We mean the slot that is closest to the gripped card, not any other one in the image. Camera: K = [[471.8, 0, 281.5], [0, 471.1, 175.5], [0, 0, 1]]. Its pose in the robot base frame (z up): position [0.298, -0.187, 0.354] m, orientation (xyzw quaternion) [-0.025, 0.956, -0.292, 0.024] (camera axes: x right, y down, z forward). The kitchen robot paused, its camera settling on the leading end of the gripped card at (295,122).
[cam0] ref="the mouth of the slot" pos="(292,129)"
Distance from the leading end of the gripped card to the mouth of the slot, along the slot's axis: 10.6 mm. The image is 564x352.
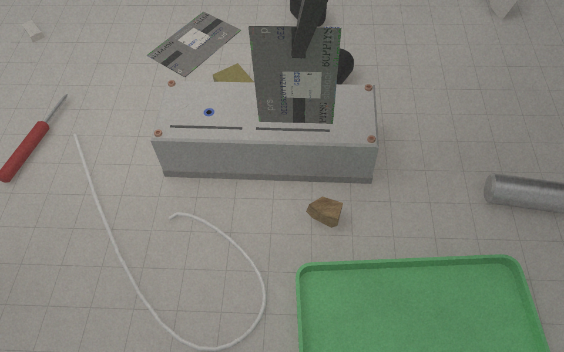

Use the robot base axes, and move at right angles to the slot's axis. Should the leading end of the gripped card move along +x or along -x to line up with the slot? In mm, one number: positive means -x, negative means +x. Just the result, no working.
-2.5
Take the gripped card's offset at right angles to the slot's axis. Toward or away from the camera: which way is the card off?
Toward the camera
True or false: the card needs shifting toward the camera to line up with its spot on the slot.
False
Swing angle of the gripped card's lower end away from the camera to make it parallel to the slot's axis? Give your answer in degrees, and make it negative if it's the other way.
-0.5
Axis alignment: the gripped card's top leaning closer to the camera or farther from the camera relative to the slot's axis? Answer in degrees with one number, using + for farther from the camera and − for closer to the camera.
-0.5
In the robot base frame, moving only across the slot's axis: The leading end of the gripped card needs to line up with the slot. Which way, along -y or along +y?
-y
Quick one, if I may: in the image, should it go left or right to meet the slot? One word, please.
left
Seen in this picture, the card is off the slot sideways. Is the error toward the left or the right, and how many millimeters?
Toward the right, 2.3 mm
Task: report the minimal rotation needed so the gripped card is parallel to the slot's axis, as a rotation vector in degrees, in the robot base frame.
[1, 0, 0]
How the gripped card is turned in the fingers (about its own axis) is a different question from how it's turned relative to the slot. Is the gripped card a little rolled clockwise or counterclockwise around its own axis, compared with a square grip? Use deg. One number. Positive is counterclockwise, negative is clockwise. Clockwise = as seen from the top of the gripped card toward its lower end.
0.0
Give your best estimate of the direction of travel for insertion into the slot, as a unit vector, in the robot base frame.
[0.00, 0.00, -1.00]
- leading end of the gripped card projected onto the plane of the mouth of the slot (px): (295,131)
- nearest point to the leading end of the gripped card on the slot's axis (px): (292,120)
